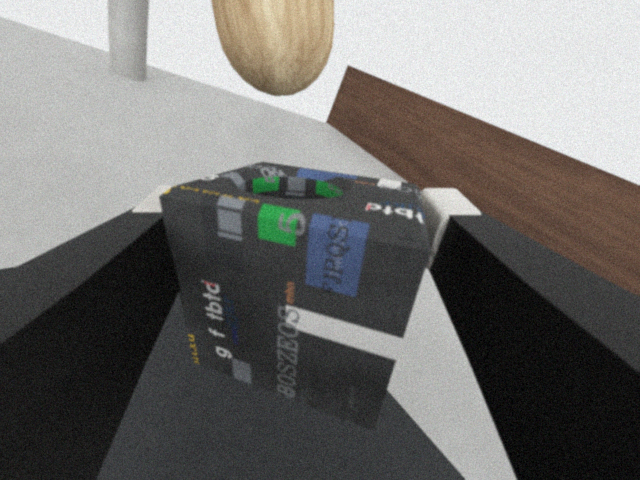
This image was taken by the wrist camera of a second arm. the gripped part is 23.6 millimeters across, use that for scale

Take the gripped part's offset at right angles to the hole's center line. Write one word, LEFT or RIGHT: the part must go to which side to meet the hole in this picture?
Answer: RIGHT
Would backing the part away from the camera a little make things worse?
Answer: Yes
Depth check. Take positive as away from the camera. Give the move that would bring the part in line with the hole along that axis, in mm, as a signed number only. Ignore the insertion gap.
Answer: -3.7
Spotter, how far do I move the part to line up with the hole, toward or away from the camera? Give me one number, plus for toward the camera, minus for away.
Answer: +3.7 mm
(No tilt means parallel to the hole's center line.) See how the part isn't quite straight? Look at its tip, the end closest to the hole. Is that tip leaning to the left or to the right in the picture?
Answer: Right
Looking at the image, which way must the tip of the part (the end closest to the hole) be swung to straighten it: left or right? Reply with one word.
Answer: left
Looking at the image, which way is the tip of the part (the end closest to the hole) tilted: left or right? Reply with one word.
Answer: right
